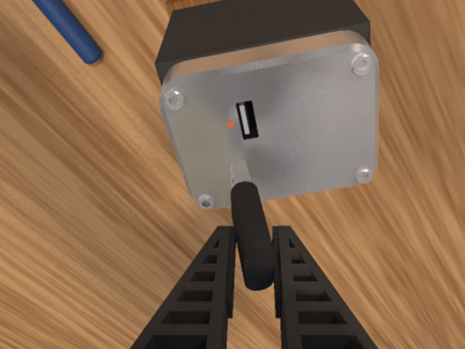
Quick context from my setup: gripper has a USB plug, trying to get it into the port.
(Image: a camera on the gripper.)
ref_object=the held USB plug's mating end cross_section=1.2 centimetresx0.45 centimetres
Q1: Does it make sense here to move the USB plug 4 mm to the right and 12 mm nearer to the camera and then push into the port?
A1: Not yet. Swing the USB plug's rear end 7° to the left and 3° nearer to the camera, pivoting on its tip. Roll it 10° anticlockwise, as seen from its rear end. Then make that move, and push it straight in.
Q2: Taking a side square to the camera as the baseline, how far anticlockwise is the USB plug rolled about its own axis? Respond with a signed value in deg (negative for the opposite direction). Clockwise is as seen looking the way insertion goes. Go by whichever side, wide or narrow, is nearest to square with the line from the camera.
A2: -9
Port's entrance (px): (247, 120)
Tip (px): (238, 176)
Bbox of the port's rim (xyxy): [235, 100, 259, 140]
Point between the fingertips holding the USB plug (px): (254, 235)
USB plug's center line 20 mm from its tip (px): (248, 220)
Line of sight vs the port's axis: 27°
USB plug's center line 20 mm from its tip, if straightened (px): (239, 218)
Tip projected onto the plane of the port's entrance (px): (237, 155)
